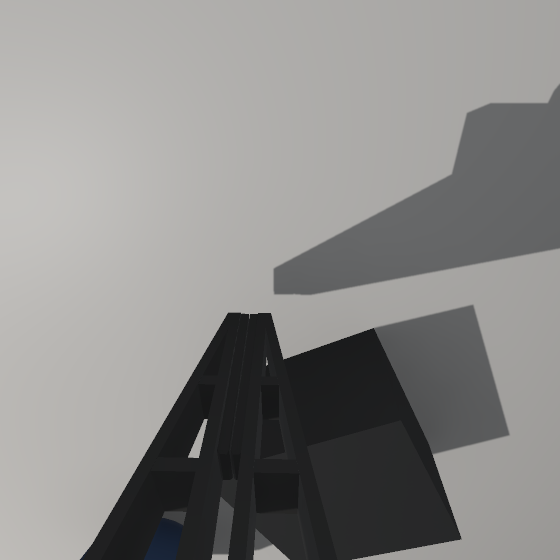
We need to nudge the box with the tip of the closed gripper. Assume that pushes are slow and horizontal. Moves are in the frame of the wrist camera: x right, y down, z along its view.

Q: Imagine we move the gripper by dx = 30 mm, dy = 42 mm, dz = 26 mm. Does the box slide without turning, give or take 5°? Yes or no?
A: No
